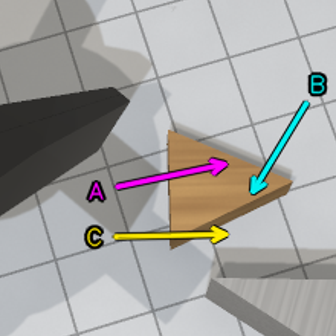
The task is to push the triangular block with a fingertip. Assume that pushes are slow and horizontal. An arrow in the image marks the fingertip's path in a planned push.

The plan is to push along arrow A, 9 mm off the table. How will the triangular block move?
It slides, and turns clockwise by about 40° (seen from above).

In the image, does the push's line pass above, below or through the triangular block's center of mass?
Above it

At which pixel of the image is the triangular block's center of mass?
(209, 189)

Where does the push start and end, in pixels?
From (117, 186) to (224, 164)
